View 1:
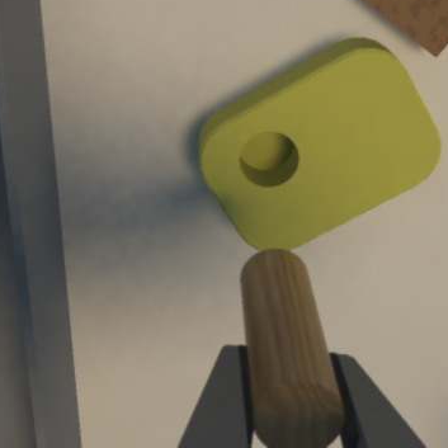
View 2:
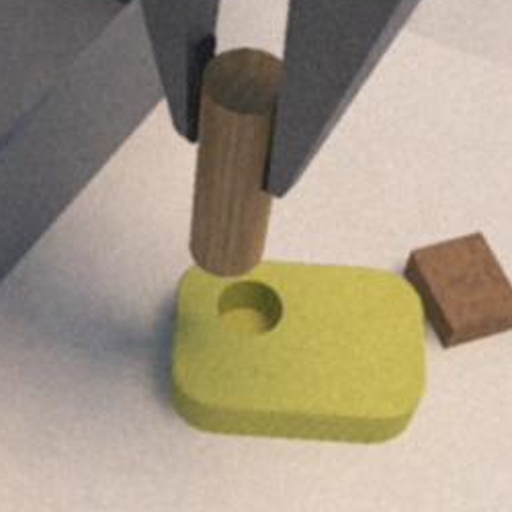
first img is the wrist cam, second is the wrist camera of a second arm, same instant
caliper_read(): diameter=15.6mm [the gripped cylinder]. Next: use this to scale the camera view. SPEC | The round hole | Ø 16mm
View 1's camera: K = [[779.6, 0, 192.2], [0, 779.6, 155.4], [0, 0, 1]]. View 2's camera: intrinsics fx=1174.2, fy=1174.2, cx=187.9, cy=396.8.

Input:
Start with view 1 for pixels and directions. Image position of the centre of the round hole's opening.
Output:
(269, 159)
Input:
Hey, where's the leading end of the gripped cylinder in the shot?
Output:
(274, 279)
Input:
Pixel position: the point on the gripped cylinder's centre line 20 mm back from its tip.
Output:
(282, 328)
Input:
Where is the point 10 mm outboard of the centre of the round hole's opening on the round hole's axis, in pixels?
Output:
(272, 173)
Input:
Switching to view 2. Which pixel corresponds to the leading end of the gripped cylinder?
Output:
(226, 246)
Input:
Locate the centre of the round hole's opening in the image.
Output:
(250, 307)
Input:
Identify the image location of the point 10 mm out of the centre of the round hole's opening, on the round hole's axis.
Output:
(254, 283)
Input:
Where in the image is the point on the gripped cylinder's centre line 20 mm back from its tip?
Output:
(234, 184)
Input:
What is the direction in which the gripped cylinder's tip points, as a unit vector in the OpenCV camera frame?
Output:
[-0.05, 0.48, 0.87]
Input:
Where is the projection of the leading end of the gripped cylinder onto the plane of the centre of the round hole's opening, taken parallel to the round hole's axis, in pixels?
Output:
(213, 345)
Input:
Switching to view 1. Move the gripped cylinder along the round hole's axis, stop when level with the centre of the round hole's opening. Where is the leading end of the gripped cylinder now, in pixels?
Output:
(262, 208)
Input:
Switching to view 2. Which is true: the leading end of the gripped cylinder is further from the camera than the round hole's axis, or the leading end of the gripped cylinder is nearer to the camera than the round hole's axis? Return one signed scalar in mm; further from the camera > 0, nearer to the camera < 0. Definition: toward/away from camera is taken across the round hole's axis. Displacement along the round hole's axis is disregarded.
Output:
-12.2
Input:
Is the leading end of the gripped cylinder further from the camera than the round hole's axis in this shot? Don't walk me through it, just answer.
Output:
no
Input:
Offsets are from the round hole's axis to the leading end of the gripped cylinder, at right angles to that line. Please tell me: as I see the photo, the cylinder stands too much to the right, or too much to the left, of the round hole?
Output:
Too much to the left
